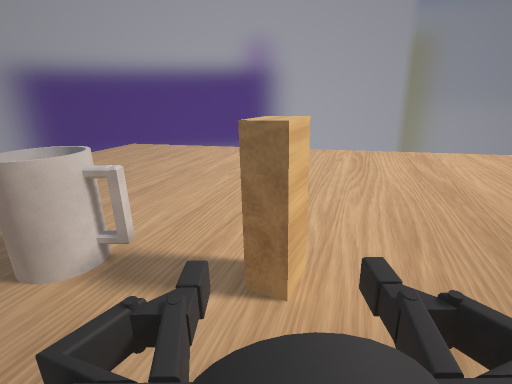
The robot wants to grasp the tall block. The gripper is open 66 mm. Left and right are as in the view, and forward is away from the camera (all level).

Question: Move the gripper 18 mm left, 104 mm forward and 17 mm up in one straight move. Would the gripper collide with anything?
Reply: Yes.
